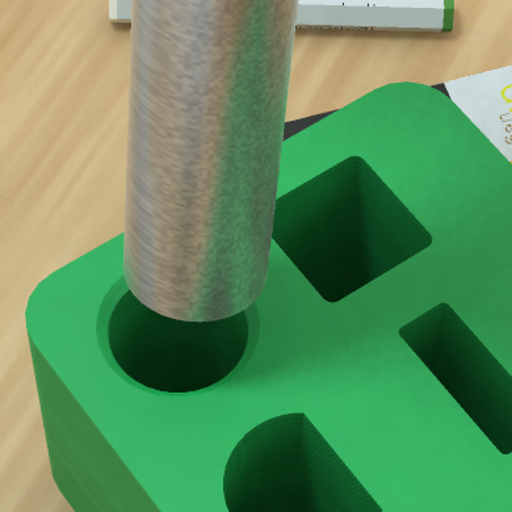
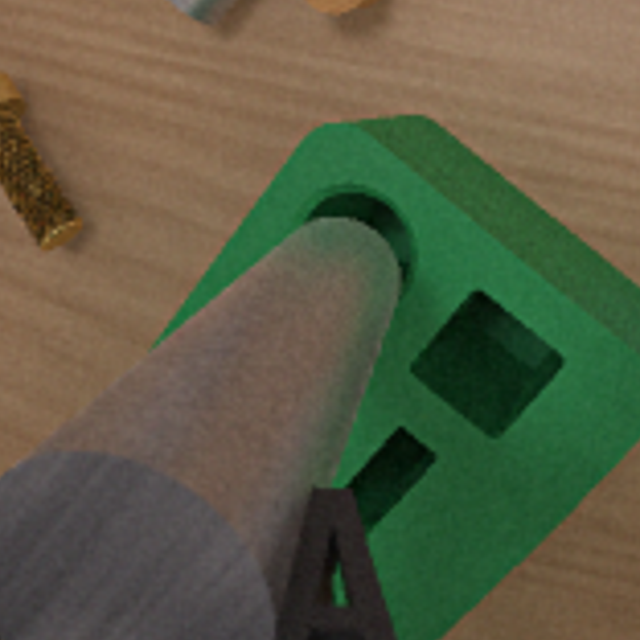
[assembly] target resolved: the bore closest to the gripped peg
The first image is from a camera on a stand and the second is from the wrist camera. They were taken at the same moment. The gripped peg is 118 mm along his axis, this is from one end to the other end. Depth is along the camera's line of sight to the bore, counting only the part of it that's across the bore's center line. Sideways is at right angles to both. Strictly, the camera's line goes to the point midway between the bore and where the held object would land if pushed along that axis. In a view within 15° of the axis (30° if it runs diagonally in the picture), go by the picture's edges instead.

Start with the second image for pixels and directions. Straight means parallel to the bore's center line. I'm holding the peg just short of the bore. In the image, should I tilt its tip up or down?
Down
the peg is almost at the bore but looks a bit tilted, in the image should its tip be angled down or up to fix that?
its tip should be angled down.
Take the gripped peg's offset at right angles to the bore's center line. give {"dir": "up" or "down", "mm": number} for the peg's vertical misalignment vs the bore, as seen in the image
{"dir": "down", "mm": 4}
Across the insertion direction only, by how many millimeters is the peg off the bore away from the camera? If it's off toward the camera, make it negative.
-1 mm
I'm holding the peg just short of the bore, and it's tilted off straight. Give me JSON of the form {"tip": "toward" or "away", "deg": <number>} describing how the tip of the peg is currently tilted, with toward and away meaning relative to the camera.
{"tip": "away", "deg": 10}
